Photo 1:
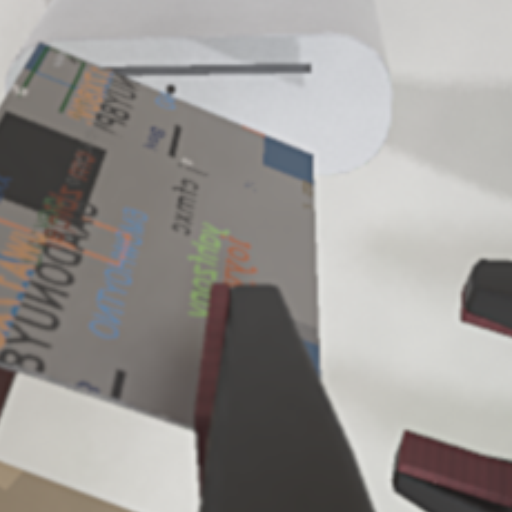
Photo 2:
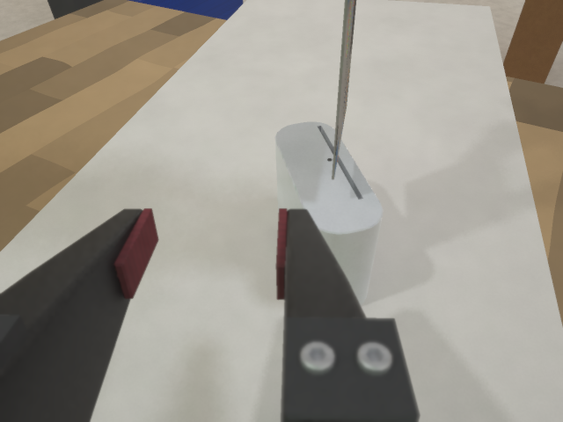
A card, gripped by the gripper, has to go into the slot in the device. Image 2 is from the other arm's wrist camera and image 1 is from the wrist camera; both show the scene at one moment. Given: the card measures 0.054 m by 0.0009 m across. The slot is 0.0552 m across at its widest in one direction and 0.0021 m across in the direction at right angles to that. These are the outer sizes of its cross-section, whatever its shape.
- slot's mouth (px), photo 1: (169, 70)
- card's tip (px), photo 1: (179, 101)
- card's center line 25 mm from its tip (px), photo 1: (165, 161)
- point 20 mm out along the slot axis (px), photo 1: (157, 112)
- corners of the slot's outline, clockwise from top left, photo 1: (29, 67), (309, 63), (309, 73), (31, 78)
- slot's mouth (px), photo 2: (337, 158)
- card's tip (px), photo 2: (340, 139)
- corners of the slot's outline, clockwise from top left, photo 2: (317, 126), (321, 125), (363, 198), (358, 199)
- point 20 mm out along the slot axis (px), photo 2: (341, 119)
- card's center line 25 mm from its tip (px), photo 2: (344, 83)
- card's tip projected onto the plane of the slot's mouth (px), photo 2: (338, 163)
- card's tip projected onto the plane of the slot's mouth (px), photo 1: (185, 75)

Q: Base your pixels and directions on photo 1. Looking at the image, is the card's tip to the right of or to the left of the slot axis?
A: right

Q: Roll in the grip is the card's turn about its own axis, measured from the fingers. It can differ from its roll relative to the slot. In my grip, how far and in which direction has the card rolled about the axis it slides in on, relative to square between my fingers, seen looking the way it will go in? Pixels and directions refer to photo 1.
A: 24.4° clockwise

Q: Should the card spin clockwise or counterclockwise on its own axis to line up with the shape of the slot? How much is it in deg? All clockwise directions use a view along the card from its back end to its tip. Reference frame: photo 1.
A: 25.1° counterclockwise

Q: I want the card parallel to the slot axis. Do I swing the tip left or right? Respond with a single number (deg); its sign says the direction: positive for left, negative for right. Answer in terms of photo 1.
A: 0.0
